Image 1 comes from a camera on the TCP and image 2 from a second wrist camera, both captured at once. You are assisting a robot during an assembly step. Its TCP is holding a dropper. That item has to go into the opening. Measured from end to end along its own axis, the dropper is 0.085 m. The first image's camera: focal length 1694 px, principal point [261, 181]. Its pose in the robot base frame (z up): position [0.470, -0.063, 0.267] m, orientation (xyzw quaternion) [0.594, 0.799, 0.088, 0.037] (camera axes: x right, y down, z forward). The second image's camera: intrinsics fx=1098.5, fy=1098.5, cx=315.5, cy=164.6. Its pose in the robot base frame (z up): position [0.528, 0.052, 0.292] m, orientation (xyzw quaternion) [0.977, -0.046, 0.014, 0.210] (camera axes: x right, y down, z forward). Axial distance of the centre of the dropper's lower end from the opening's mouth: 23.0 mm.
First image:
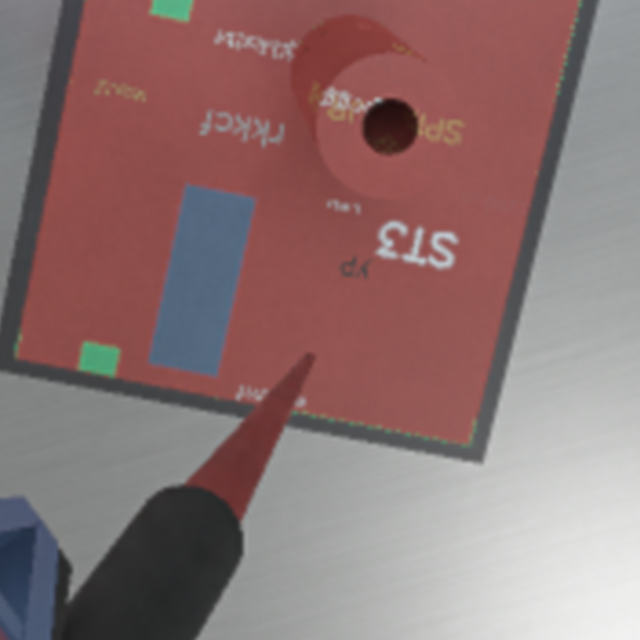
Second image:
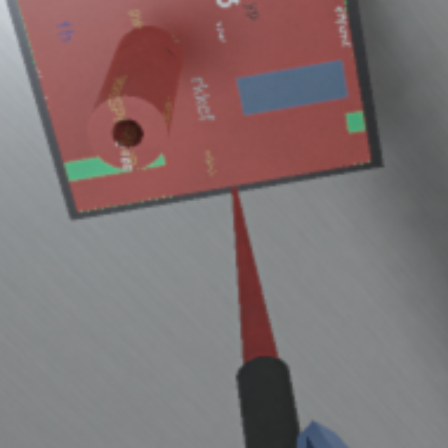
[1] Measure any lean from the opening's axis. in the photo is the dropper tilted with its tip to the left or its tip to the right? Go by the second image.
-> left
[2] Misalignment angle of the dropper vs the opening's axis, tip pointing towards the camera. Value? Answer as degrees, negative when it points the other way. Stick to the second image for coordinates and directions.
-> +13
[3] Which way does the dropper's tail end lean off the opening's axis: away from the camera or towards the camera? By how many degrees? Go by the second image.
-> away, 13 degrees
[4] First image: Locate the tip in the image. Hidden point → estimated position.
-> [309, 357]
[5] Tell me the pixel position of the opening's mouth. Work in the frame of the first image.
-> [390, 126]
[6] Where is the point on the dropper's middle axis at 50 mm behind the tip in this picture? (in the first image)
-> [176, 556]
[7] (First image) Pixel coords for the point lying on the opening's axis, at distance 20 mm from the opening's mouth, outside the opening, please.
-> [413, 156]
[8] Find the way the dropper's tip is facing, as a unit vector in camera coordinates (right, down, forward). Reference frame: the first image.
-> [0.22, -0.19, 0.96]
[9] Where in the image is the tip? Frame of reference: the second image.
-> [234, 189]
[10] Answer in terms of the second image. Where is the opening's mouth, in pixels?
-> [127, 133]
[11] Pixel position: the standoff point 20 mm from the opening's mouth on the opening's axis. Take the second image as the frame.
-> [116, 173]
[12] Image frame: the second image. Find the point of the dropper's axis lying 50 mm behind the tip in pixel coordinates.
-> [265, 391]
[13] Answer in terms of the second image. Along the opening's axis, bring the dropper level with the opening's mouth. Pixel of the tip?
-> [236, 142]
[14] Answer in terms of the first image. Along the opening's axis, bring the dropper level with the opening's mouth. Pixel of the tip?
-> [295, 300]
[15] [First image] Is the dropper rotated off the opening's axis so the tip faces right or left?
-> right
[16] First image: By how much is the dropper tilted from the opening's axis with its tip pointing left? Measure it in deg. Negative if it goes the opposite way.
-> -15
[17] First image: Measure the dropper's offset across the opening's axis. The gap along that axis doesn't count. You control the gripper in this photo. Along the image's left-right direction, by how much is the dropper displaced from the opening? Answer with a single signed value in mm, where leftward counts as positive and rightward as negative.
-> +10.7 mm
